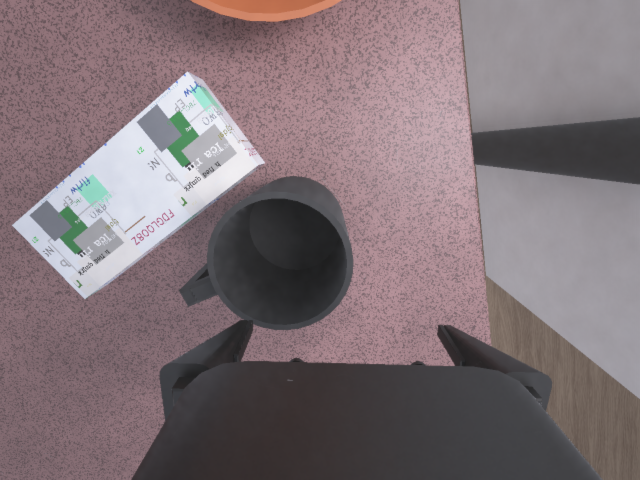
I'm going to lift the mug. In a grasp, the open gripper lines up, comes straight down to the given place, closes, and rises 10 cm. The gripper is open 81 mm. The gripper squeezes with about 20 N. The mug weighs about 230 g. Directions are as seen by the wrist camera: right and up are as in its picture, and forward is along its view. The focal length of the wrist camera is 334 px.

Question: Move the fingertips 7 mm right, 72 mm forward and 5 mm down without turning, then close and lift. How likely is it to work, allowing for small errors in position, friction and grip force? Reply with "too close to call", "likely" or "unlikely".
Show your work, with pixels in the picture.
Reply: Open fingertips: (285, 305) and (409, 308)
Their height above the table: 64 mm
Way in: a finger hits the mug at (279, 324).
Answer: unlikely

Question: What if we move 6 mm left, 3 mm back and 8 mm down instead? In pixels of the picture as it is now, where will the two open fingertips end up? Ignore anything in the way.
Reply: (236, 346) and (425, 351)

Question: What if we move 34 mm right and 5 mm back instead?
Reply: (330, 327) and (521, 332)
